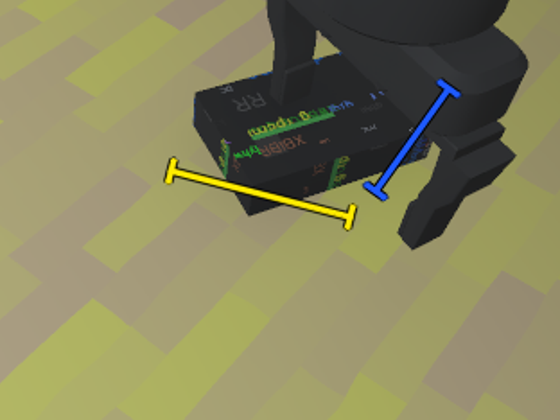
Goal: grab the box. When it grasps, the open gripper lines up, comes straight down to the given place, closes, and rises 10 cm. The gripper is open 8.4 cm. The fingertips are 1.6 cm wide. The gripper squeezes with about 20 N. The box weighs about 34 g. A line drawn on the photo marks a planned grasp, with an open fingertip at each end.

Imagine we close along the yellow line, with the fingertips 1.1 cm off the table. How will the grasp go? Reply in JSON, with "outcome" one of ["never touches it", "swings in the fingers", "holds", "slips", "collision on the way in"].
{"outcome": "slips"}
